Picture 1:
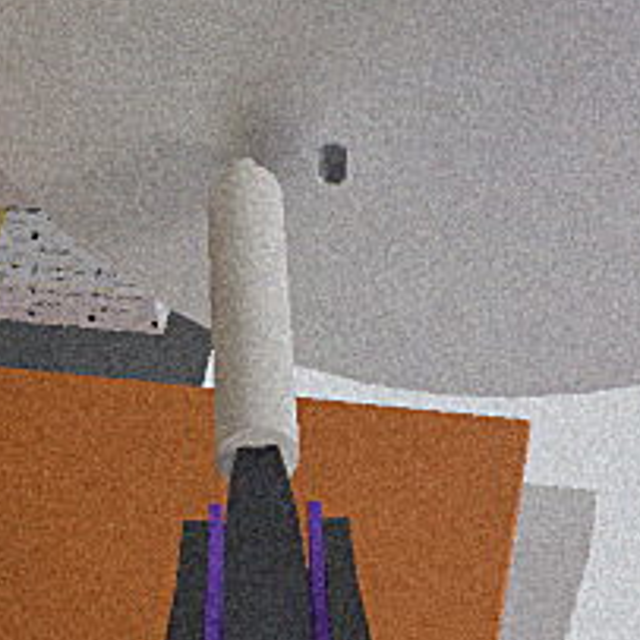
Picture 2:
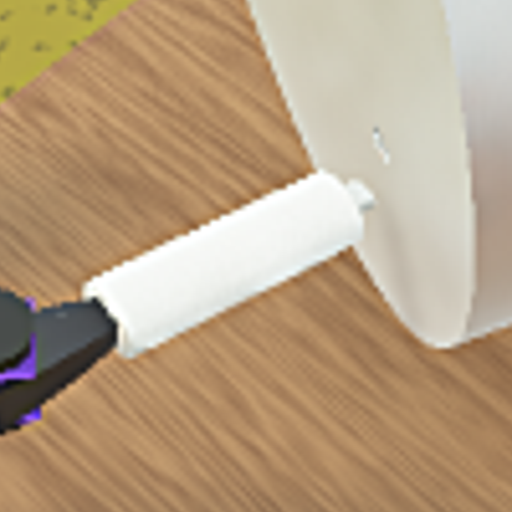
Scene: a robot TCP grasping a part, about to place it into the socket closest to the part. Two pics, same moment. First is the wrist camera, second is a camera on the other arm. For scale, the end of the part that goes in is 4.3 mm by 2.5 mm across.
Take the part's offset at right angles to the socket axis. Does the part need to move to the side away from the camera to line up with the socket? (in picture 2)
No
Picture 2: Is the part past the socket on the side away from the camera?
Yes
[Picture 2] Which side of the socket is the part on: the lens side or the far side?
the far side
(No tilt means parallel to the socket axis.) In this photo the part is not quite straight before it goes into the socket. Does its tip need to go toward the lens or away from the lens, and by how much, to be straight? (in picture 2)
Toward the lens, 21°
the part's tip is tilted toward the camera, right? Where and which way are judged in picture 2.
no
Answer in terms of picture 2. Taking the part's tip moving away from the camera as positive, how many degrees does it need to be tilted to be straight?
-21°
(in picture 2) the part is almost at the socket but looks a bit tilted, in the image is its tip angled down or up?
its tip is angled up.
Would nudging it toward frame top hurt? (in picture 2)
No
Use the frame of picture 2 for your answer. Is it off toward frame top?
No
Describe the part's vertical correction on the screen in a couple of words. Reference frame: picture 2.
Move it up
